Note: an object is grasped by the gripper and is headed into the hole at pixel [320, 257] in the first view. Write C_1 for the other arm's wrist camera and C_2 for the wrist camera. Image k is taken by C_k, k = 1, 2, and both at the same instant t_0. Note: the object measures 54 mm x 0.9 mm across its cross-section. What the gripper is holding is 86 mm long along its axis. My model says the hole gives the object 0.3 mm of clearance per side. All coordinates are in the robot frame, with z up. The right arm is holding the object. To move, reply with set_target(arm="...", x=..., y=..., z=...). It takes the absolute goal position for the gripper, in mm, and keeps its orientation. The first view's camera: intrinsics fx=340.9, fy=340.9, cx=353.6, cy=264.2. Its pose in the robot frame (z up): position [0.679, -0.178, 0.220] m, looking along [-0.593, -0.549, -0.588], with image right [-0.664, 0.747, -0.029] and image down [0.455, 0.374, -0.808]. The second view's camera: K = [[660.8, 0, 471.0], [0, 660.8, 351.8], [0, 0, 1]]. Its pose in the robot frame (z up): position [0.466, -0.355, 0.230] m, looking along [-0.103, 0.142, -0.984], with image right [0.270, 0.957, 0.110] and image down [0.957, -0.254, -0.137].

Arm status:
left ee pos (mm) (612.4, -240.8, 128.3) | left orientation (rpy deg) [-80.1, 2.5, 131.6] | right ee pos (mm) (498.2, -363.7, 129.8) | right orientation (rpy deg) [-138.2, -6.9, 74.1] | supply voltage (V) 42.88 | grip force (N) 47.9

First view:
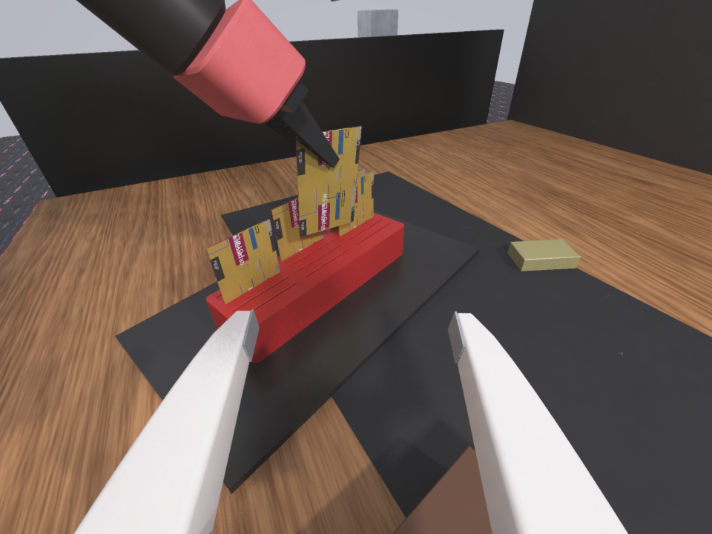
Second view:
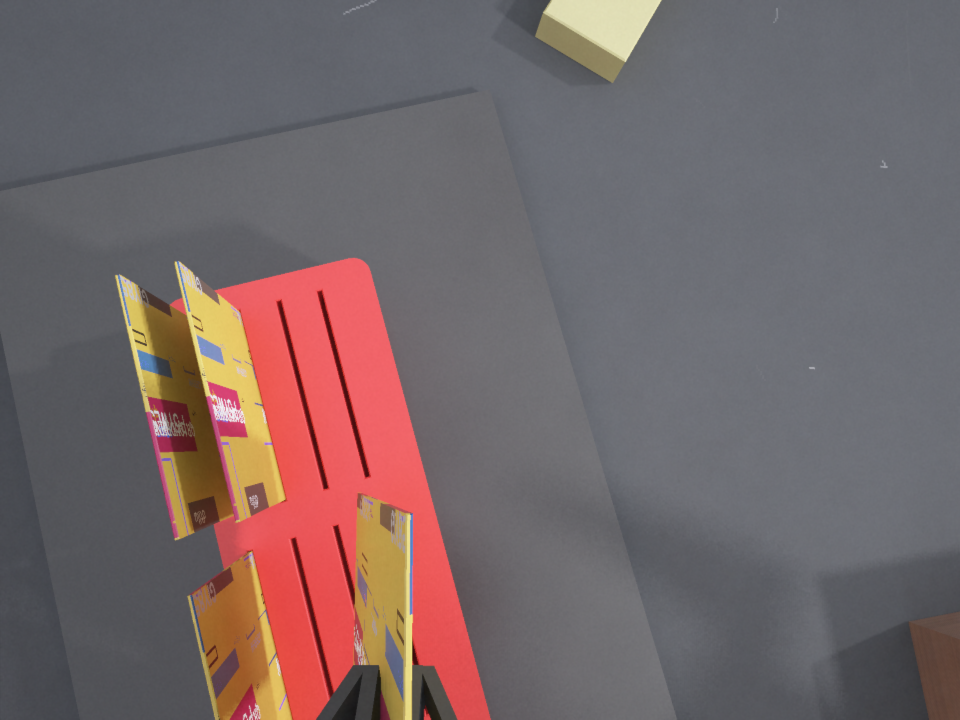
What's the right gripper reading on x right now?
498.2
